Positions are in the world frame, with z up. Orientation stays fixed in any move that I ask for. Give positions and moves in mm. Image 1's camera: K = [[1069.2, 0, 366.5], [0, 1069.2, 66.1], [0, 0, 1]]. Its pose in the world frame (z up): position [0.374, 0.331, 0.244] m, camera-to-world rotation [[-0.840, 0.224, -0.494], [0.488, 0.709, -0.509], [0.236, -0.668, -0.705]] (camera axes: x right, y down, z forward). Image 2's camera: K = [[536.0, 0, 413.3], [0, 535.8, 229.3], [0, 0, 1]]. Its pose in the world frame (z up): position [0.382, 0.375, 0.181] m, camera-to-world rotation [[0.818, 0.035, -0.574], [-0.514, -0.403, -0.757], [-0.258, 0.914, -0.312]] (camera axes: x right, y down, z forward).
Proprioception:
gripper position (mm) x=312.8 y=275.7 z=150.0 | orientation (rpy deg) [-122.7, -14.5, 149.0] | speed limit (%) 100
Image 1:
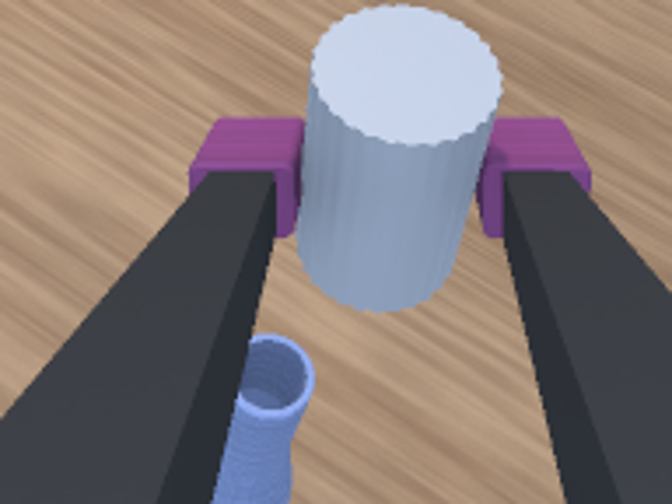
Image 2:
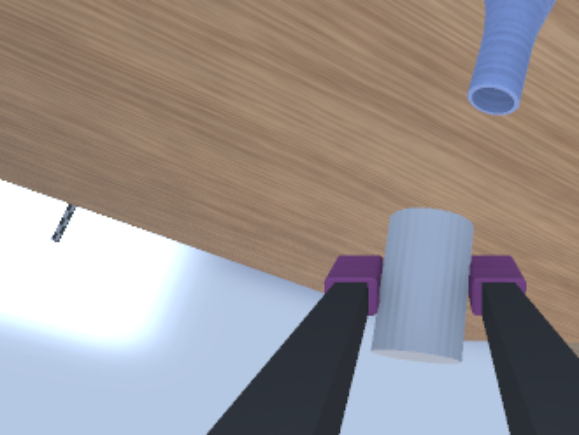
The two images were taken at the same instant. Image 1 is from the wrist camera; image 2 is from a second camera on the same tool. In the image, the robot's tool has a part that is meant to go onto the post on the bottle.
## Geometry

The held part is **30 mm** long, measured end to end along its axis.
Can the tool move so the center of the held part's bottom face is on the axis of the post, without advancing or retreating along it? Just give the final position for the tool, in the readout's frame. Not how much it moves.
x=318.7 y=272.7 z=150.0
